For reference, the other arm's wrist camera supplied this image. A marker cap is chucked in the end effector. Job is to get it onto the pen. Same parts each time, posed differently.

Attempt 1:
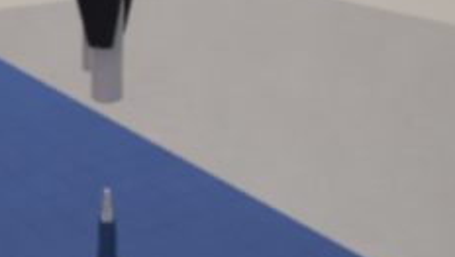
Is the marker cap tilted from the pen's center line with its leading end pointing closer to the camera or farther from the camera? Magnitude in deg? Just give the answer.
0°
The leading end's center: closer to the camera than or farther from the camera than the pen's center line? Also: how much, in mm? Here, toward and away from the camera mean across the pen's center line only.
0.0 mm
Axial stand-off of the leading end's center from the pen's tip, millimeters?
32.1 mm

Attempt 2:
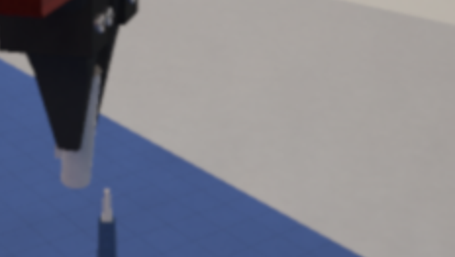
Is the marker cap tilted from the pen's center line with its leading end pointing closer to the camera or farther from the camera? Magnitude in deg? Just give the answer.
Farther, 14°
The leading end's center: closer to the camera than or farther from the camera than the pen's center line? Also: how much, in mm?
Farther, 5.6 mm
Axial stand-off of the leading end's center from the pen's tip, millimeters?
1.3 mm

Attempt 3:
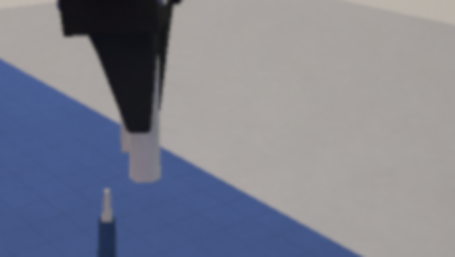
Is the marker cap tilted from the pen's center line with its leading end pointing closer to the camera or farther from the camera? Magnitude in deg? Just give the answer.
Closer, 4°
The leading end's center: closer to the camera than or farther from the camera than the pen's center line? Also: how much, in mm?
Closer, 2.5 mm
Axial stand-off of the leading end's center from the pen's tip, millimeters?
6.2 mm

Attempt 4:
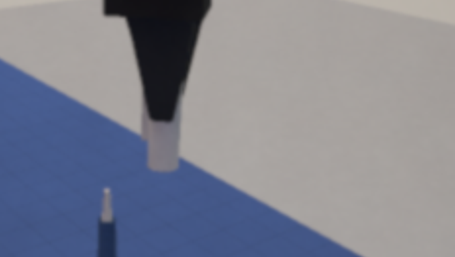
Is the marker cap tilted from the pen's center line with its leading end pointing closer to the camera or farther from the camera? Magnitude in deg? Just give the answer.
Closer, 3°
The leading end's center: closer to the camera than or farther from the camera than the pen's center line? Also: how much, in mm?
Closer, 3.6 mm
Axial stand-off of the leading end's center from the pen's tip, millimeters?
10.7 mm

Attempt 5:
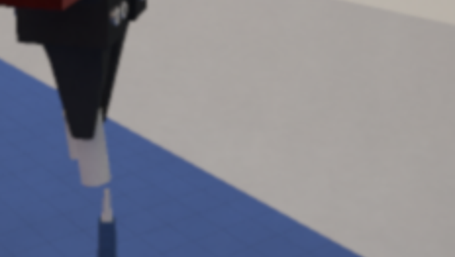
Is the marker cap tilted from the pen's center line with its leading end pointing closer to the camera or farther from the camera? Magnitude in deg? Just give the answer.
Closer, 4°
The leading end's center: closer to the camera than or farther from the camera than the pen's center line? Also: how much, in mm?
Farther, 5.3 mm
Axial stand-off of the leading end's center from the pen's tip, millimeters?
0.8 mm

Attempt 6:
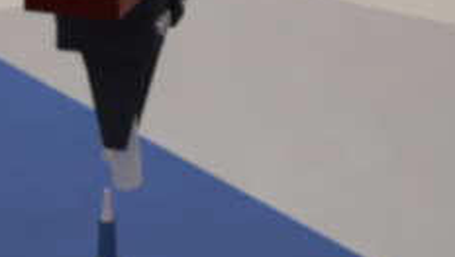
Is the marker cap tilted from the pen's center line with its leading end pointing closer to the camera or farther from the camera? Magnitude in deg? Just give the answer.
Farther, 9°
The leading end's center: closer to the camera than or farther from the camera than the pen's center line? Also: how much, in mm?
Farther, 4.2 mm
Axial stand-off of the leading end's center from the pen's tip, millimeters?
1.0 mm

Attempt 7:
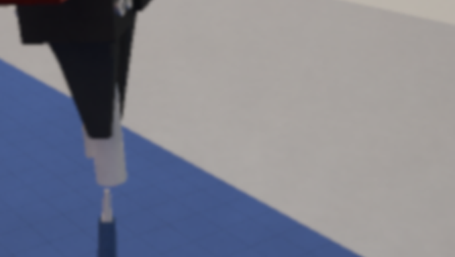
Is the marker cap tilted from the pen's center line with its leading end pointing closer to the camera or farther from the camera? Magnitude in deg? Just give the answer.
0°
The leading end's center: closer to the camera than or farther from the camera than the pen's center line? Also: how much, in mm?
Closer, 0.4 mm
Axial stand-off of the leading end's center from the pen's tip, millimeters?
4.0 mm

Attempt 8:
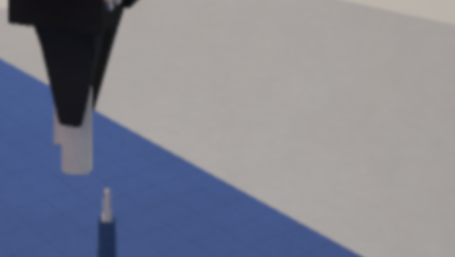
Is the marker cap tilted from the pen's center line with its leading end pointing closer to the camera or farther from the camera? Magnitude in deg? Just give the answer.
Closer, 4°
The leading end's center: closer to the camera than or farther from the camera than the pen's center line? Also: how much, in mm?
Farther, 3.9 mm
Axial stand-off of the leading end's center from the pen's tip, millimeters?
5.7 mm
